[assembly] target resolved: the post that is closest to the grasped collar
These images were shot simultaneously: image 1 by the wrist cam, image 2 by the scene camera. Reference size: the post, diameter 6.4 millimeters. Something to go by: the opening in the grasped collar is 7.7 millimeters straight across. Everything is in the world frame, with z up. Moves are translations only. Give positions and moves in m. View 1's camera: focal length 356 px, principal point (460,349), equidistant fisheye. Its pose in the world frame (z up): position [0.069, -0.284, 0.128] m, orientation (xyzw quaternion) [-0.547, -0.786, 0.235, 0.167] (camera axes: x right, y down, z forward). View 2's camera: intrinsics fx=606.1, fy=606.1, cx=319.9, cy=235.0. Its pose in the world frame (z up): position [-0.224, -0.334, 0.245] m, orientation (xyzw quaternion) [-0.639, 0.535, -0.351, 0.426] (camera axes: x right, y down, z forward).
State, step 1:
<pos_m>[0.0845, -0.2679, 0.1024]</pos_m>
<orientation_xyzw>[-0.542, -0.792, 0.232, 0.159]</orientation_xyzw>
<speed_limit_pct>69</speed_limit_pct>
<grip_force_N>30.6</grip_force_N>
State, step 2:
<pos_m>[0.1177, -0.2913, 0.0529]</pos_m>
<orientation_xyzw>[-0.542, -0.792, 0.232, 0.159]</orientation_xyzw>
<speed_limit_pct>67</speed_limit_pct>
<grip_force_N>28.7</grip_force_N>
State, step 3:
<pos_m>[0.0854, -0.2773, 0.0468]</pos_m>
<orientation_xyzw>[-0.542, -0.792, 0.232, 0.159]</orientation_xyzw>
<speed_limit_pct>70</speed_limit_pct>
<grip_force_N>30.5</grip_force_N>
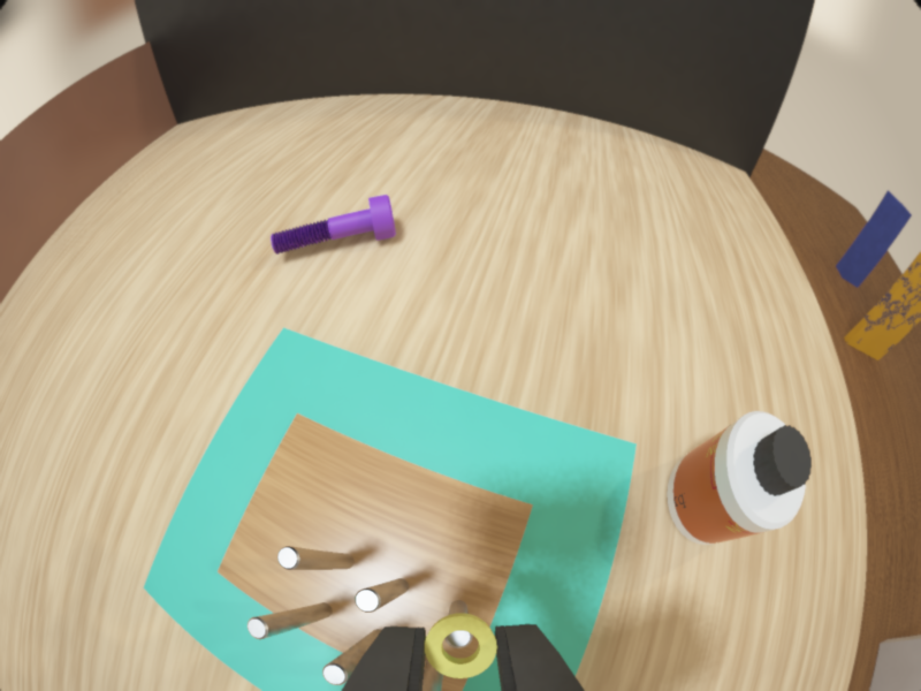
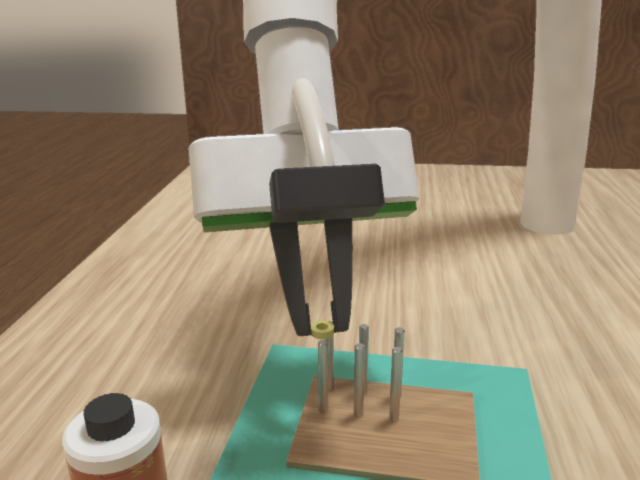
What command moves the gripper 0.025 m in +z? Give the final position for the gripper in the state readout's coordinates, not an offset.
[0.0854, -0.2773, 0.0718]
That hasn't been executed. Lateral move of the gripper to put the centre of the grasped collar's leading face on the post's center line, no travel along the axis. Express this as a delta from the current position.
[0.0001, -0.0004, 0.0000]
